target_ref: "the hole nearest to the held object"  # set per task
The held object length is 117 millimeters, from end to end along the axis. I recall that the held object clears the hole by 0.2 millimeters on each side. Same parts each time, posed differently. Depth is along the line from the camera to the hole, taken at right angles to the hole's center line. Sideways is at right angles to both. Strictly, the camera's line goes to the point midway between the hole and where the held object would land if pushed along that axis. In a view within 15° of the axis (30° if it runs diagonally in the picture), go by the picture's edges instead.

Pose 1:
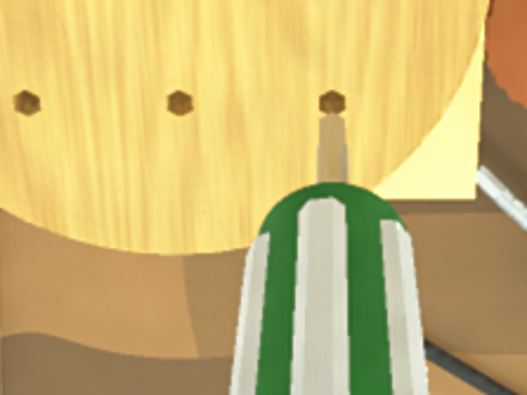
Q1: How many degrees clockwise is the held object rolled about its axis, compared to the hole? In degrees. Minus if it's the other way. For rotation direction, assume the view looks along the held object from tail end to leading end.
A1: 0
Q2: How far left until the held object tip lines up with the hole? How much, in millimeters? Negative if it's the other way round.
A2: 0.0
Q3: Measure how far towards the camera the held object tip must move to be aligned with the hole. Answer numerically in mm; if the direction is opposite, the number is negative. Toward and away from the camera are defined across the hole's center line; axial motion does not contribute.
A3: 0.1
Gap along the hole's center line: 9.0 mm

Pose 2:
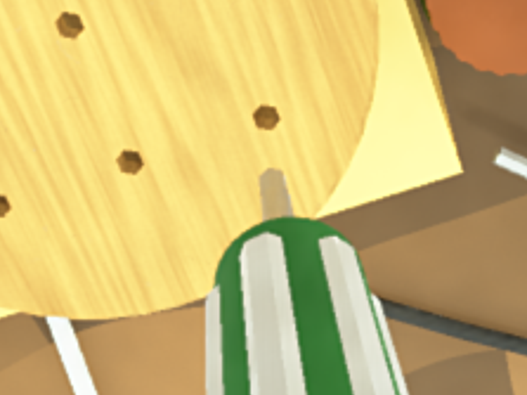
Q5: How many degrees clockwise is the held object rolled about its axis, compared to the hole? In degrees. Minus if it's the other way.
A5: 3
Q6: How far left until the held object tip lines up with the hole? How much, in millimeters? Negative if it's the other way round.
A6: 2.6
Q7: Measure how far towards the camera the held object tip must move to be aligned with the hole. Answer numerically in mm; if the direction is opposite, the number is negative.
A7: 5.7
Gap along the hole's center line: 15.7 mm

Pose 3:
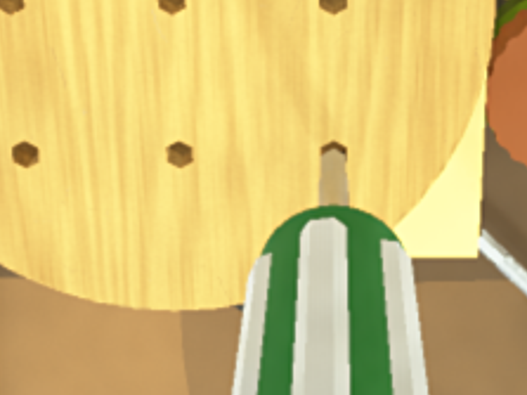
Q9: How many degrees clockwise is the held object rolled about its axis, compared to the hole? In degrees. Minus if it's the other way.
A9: 0
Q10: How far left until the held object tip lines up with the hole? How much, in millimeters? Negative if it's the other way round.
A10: 0.0
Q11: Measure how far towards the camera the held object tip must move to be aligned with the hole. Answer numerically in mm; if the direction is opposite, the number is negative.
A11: 0.0
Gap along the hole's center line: 3.4 mm

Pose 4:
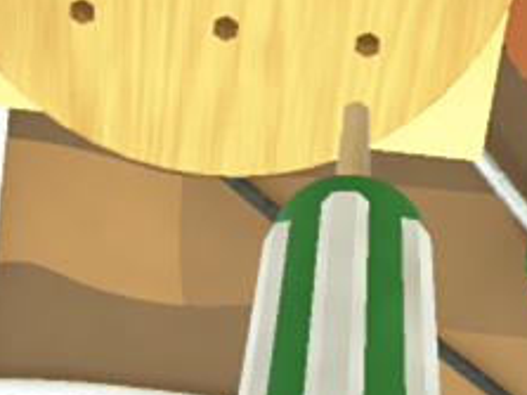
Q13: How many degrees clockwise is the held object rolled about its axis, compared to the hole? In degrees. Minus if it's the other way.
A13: -2
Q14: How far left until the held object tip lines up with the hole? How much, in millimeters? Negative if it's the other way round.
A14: -2.2
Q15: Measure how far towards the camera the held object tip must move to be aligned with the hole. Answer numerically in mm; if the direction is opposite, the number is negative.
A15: 2.0
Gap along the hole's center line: 28.6 mm

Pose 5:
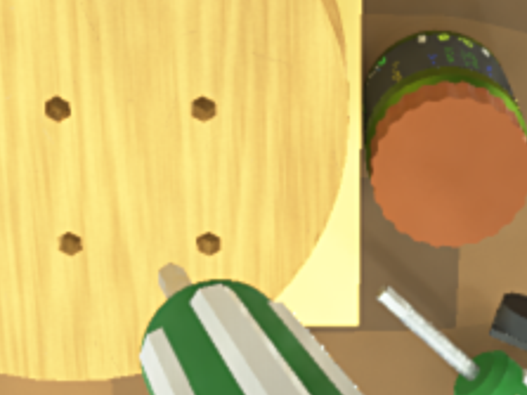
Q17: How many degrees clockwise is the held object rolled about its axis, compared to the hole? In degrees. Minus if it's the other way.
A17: 0
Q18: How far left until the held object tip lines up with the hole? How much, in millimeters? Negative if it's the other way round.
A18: -5.7
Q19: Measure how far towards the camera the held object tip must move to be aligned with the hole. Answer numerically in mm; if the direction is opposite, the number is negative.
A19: -4.6
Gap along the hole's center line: 24.6 mm

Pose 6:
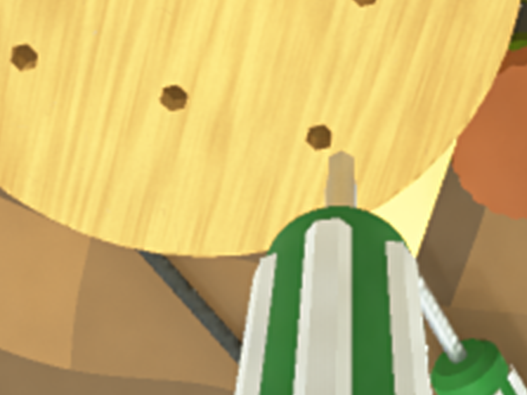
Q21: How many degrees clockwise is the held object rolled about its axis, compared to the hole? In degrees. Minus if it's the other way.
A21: -16
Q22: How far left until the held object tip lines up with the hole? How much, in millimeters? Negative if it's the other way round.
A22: 4.0
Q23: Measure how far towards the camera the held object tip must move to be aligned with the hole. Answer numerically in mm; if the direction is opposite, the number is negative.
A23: 0.9
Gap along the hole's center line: 10.2 mm

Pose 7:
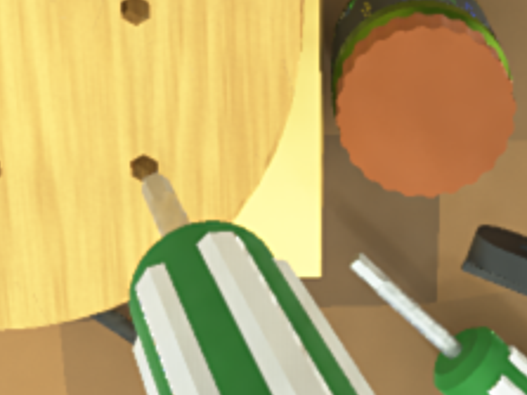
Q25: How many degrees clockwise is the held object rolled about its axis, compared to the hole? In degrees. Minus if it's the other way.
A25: 12
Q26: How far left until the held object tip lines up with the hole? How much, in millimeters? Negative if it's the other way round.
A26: 2.7
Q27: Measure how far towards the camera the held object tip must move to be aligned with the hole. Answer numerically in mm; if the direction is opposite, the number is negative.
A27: 1.2
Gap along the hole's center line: 2.5 mm

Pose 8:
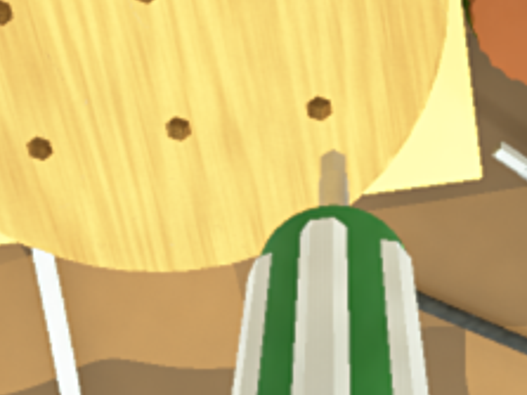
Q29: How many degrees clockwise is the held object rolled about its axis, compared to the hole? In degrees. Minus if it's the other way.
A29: 9
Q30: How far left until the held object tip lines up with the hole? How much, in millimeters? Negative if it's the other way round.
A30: 2.9
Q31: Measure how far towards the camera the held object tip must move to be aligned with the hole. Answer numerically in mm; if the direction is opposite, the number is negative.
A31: 0.8
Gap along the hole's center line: 20.9 mm
